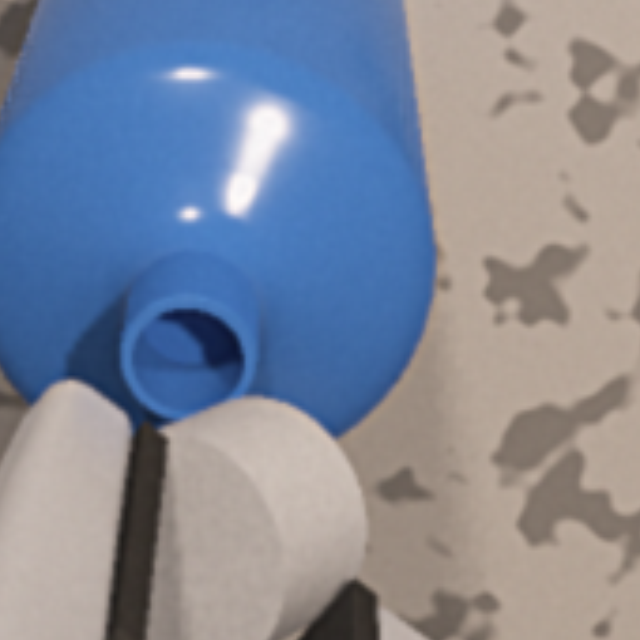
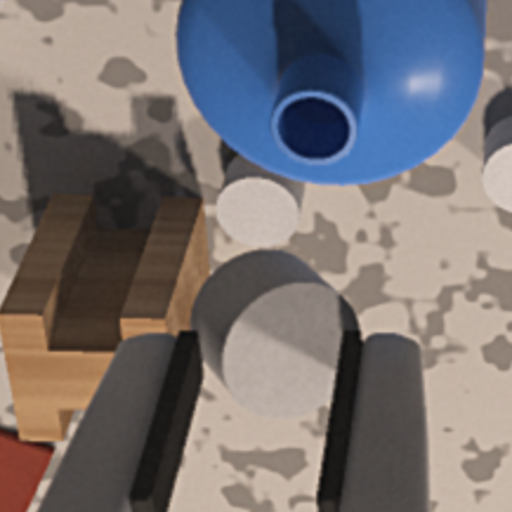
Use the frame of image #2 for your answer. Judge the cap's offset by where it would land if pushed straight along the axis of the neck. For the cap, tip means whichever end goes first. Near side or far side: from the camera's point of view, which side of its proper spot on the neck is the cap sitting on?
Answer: Far side
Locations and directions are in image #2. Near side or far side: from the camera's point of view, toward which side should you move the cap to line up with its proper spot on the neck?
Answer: Near side
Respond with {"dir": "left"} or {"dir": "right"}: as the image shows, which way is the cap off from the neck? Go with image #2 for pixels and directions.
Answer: {"dir": "left"}
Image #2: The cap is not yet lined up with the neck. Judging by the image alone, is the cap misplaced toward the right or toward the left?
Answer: Toward the left
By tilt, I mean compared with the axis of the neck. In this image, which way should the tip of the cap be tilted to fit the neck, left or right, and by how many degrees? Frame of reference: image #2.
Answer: Right, 25 degrees
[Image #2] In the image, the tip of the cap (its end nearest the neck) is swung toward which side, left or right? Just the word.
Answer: left
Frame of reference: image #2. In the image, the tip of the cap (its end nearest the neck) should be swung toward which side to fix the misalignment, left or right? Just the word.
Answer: right
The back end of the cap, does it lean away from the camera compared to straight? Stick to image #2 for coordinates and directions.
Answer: No
